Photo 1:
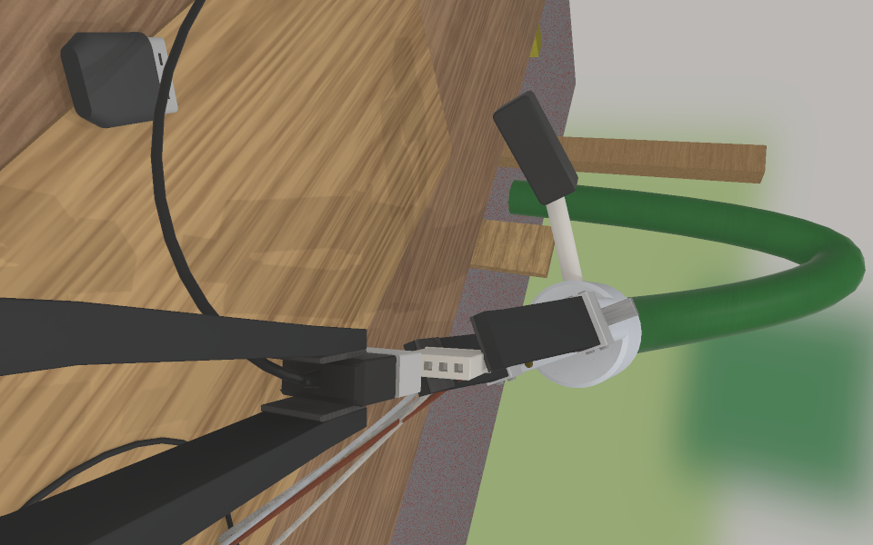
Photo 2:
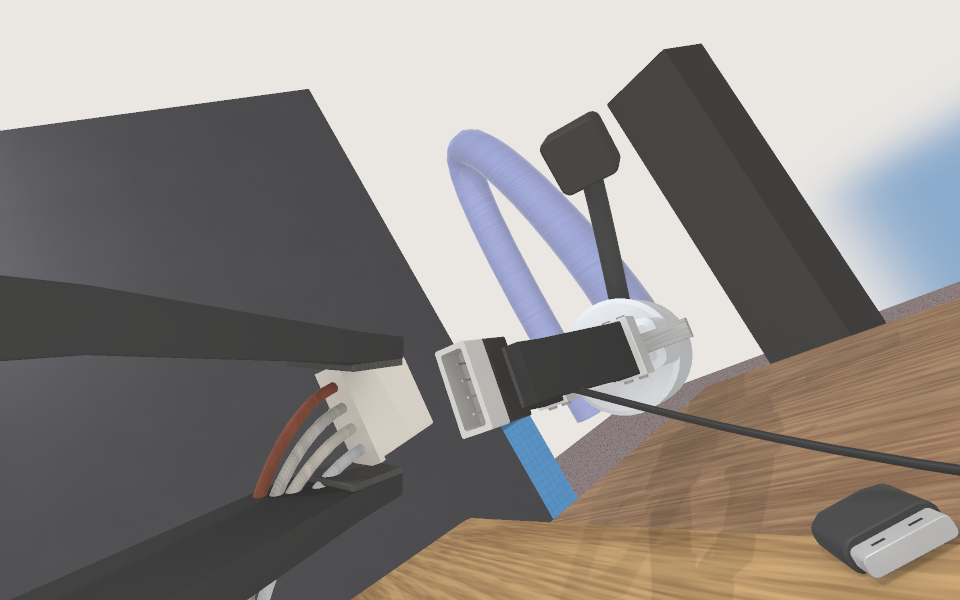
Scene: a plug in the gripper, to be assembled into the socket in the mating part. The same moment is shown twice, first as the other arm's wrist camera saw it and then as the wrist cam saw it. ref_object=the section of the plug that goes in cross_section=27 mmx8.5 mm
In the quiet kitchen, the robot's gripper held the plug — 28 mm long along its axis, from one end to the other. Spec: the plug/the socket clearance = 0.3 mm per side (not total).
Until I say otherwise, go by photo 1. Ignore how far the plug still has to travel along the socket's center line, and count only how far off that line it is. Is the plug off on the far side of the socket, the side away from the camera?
No

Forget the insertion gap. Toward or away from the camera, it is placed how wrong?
Too much toward the camera

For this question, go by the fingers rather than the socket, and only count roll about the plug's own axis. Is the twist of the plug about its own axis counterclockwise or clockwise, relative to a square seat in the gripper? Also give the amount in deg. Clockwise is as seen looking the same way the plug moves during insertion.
23 degrees counterclockwise

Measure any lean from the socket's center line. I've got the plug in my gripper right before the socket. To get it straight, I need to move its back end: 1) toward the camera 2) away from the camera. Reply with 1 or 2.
1

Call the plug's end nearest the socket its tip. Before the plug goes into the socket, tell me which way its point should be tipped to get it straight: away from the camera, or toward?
Away

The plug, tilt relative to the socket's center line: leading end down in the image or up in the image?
down
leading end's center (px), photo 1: (435, 366)
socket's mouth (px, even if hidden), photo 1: (381, 367)
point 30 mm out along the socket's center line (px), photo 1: (428, 360)
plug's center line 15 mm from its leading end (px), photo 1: (448, 362)
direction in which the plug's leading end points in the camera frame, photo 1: [-0.34, -0.05, -0.94]
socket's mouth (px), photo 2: (462, 389)
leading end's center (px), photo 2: (405, 386)
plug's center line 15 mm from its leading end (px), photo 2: (376, 402)
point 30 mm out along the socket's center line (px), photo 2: (409, 401)
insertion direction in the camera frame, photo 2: [0.52, 0.00, 0.86]
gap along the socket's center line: 27.2 mm
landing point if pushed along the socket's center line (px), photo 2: (454, 377)
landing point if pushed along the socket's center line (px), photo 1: (393, 374)

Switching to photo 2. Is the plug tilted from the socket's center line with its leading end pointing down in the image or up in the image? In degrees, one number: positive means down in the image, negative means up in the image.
-11

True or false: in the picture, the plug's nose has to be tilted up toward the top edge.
False
